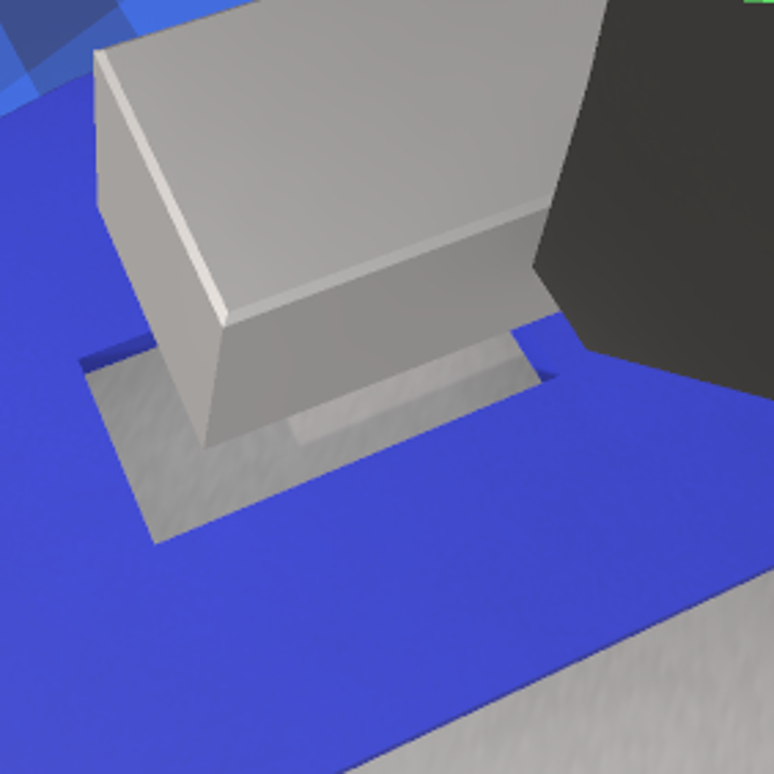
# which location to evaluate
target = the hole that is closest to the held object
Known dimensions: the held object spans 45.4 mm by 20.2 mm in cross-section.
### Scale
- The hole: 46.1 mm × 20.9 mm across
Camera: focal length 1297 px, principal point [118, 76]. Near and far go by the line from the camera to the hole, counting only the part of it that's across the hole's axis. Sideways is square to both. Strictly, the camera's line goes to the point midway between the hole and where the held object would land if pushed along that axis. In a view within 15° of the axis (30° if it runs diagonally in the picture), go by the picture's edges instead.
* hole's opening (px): [317, 367]
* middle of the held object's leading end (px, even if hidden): [424, 223]
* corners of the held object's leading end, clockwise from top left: [106, 213], [603, 42], [746, 233], [207, 443]
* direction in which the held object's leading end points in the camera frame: [0.00, 0.57, 0.82]
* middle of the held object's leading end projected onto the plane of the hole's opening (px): [350, 431]
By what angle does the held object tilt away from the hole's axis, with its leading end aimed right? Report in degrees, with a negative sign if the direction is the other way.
-1
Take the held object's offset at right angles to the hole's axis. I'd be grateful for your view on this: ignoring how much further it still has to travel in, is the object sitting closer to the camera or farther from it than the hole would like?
closer
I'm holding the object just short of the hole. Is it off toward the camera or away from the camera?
It's off toward the camera.
